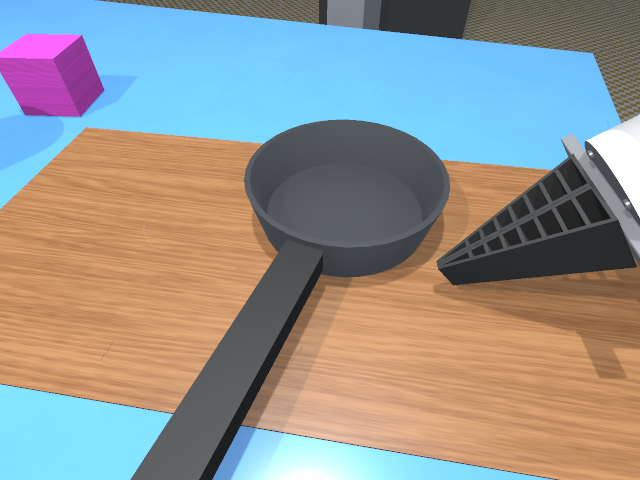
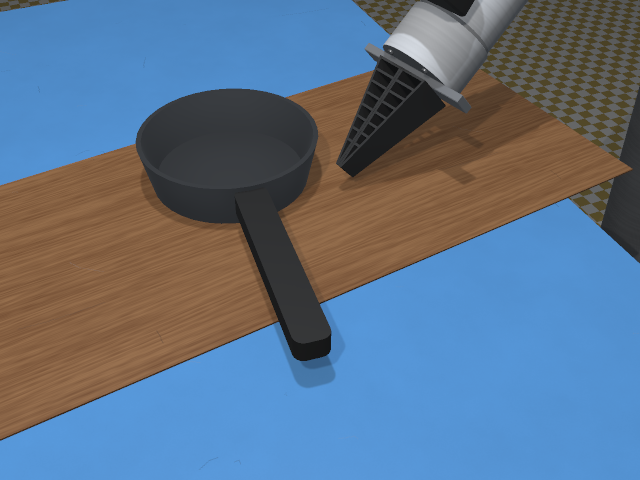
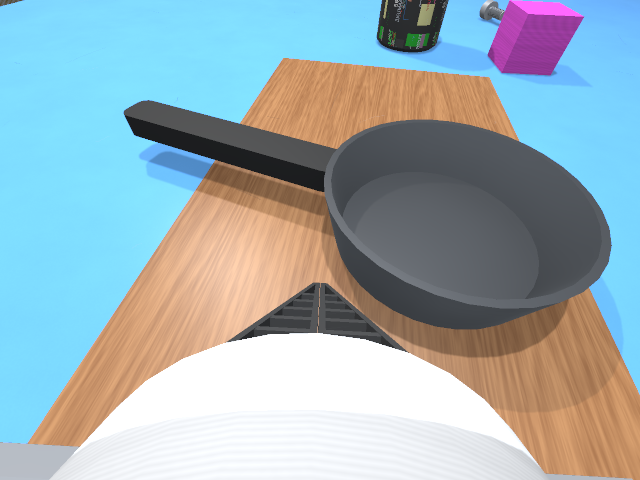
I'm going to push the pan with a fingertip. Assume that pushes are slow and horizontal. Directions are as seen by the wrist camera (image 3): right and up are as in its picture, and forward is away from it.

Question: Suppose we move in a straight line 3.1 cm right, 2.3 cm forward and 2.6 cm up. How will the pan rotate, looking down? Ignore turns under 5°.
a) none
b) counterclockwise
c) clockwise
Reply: a

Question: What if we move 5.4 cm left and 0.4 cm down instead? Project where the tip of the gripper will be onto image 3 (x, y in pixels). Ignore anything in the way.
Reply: [187, 314]
